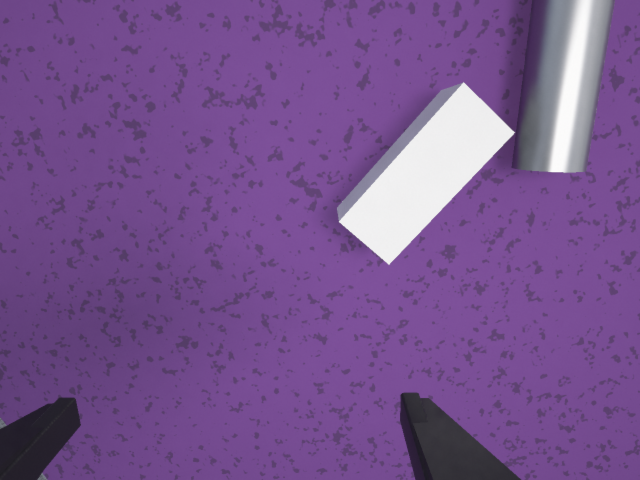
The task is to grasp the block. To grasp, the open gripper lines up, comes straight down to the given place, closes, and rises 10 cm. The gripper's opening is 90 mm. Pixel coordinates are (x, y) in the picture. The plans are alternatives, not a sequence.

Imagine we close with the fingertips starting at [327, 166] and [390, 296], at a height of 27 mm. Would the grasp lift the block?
No.

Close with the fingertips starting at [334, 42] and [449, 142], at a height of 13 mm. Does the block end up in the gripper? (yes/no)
no

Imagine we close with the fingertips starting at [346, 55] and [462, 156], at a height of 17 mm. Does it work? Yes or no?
No

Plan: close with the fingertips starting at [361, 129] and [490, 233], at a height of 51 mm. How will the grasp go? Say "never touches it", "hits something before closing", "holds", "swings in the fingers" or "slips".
never touches it

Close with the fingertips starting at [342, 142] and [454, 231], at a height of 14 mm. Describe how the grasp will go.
It's held firmly, and lifts cleanly.

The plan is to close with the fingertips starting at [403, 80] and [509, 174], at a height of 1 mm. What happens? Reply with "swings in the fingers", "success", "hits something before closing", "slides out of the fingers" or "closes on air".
hits something before closing

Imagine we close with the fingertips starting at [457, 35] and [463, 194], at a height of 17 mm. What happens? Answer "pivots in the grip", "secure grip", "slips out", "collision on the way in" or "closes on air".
slips out

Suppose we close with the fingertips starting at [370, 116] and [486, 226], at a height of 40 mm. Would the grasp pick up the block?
Yes

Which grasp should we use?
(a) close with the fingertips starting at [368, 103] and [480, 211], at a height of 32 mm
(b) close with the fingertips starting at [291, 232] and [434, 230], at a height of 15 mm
(a)
